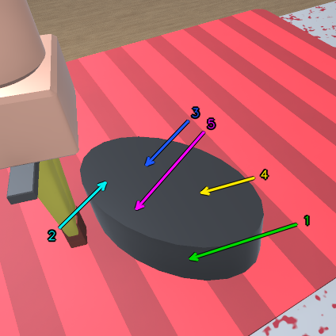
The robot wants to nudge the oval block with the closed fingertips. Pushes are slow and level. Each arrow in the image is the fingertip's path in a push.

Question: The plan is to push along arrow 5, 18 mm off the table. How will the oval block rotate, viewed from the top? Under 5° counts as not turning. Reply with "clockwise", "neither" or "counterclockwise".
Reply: counterclockwise
